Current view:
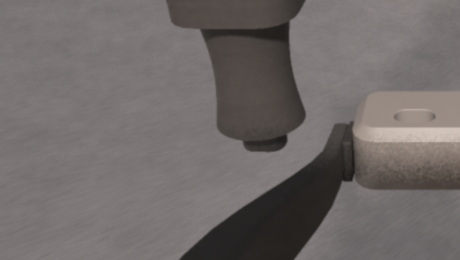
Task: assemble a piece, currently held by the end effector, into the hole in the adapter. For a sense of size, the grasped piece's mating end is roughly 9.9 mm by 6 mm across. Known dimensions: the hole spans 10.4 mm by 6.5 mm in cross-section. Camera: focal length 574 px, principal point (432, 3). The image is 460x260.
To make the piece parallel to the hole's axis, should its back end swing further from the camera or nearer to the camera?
further

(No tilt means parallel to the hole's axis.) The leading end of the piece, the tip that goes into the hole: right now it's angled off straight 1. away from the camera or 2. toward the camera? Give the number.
1

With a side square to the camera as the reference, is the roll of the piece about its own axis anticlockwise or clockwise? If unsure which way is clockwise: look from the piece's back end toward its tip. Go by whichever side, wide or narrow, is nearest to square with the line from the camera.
clockwise

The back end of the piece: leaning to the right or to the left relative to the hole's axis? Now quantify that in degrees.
left, 2 deg

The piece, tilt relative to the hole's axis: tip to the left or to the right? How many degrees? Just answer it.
right, 2 deg

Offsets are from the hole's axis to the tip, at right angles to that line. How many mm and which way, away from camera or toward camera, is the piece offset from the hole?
10 mm toward the camera.

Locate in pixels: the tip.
(265, 143)

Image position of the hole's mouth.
(414, 115)

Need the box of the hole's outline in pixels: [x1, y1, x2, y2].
[394, 109, 435, 122]

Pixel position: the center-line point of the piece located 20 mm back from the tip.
(252, 67)

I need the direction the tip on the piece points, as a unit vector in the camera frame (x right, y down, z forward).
[0.01, 0.90, 0.43]

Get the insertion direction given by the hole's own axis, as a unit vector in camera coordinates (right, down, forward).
[0.00, 0.95, 0.30]

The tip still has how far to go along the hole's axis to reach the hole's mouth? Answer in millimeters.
2 mm

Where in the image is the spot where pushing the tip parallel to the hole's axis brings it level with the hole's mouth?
(266, 150)

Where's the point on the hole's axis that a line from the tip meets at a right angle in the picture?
(414, 109)
